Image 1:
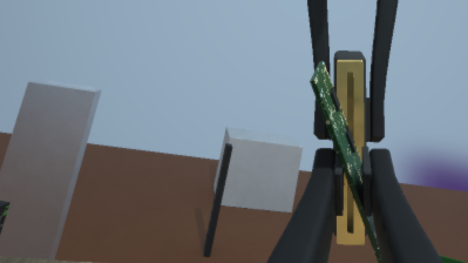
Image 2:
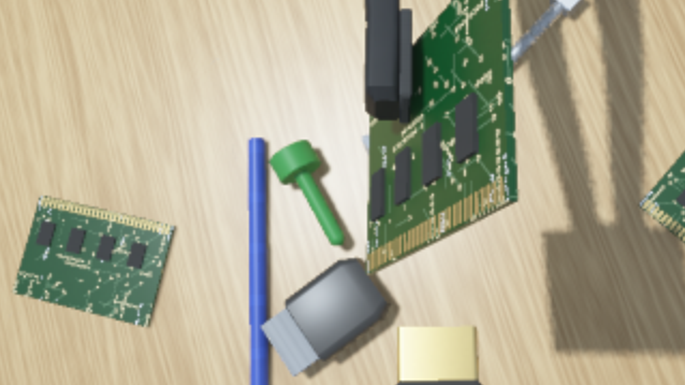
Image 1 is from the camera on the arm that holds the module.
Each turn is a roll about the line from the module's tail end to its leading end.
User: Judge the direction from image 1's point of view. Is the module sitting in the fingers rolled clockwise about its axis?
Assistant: No

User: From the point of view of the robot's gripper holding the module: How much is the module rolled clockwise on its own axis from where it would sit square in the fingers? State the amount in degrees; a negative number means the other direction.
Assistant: -20.4

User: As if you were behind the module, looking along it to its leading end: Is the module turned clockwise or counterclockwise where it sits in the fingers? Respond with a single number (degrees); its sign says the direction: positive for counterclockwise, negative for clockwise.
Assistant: +20.4

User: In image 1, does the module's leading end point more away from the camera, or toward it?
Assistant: Away
